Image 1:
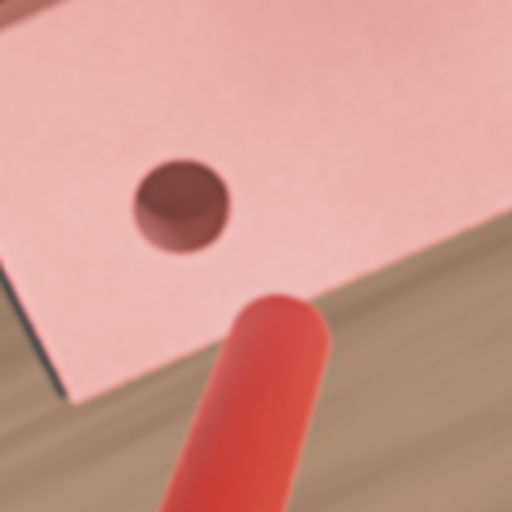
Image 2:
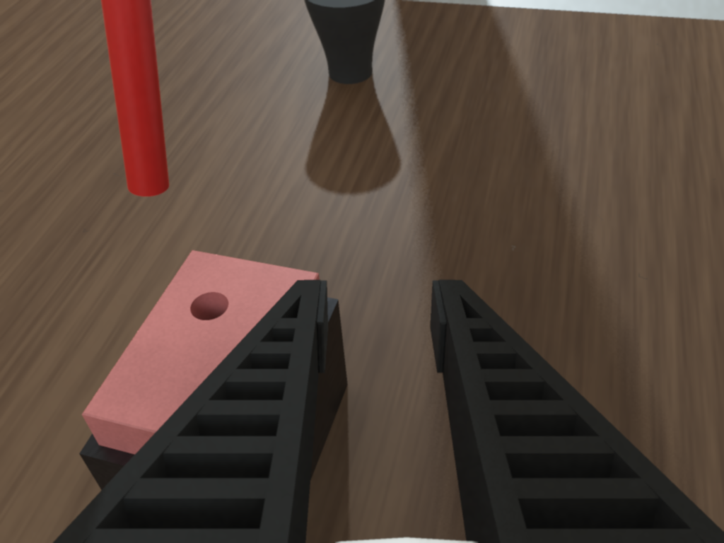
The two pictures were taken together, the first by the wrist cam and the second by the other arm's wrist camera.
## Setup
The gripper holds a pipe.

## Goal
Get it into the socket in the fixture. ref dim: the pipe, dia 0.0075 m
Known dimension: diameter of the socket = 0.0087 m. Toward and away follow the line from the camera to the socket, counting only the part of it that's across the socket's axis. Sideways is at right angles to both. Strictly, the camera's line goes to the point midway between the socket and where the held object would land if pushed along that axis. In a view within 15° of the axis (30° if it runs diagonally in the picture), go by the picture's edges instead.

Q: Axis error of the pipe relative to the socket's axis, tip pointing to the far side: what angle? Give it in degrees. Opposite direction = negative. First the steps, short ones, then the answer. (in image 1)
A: Tip at x=278, y=341
30 mm back along its center line: x=228, y=491
If it were straight, that would be at x=310, y=501
The difference has a component of 19.5 px to the near side
At about 14.41 px/mm, that's 19.5 / 14.41 = 1.4 mm
Its back end leans asin(1.4 / 30) = 3° that way, so its tip points to the far side
Answer: 3

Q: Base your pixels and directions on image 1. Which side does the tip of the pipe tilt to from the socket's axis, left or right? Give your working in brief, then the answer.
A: Tip at x=278, y=341
30 mm back along its center line: x=228, y=491
If it were straight, that would be at x=310, y=501
The difference has a component of 79.3 px left
At about 15.73 px/mm, that's 79.3 / 15.73 = 5.0 mm
Its back end leans asin(5.0 / 30) = 10° that way, so its tip points right
Answer: Right
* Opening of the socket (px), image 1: x=181, y=207
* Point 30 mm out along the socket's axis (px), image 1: x=196, y=322
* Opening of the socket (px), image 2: x=209, y=305
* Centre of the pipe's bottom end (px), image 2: x=148, y=185
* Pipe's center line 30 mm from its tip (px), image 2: x=129, y=24
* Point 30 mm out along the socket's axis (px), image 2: x=179, y=203
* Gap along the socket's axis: 38.7 mm
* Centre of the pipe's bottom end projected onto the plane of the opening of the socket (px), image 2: x=193, y=323
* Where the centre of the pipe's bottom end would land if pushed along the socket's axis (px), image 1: x=248, y=190
